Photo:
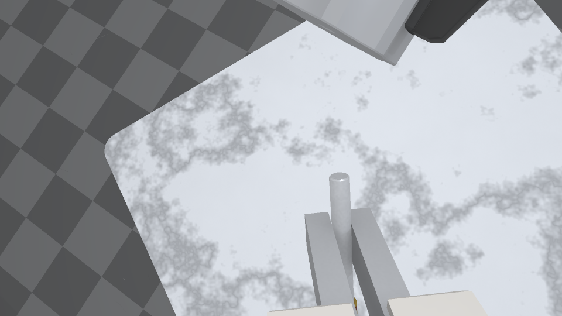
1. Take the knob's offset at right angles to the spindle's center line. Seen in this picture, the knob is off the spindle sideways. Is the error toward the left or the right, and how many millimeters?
Toward the left, 1.0 mm

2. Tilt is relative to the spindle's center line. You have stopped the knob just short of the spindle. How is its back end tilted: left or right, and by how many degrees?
Right, 33°

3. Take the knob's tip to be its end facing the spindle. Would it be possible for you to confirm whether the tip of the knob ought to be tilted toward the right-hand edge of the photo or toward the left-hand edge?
It ought to be tilted toward the right-hand edge.
